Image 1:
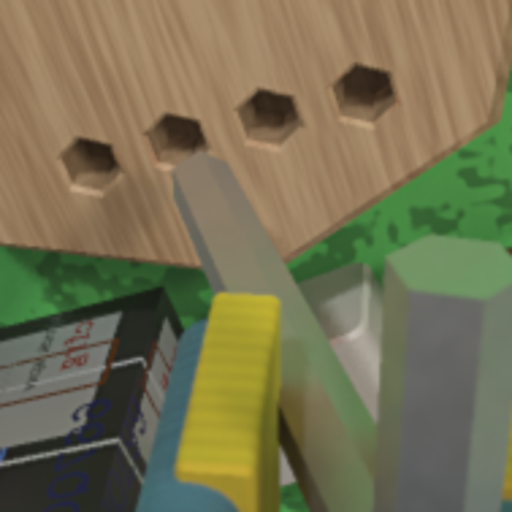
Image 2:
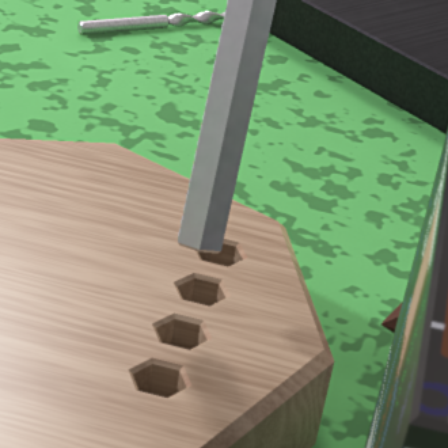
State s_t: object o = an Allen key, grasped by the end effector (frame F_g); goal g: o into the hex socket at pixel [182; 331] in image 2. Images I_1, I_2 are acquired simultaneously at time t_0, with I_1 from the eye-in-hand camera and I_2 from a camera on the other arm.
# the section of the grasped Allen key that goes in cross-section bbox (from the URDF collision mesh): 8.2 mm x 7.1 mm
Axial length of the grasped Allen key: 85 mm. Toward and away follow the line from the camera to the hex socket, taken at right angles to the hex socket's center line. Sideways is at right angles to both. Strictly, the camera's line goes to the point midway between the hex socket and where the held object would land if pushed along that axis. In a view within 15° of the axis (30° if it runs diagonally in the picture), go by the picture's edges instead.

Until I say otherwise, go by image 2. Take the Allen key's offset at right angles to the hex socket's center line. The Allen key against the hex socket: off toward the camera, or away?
away
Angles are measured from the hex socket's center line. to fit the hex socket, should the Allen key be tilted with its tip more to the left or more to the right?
right
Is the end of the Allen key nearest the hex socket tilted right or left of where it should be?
left
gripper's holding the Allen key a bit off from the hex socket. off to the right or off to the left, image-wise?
to the right
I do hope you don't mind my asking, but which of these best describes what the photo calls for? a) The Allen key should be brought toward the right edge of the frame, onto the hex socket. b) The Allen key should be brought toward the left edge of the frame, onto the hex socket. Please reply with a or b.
b
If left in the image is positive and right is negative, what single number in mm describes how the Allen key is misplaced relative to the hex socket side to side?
-0.8 mm
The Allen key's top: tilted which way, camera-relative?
Away from the camera.
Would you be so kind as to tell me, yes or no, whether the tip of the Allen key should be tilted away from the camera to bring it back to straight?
Yes
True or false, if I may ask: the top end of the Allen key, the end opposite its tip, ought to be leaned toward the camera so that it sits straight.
True
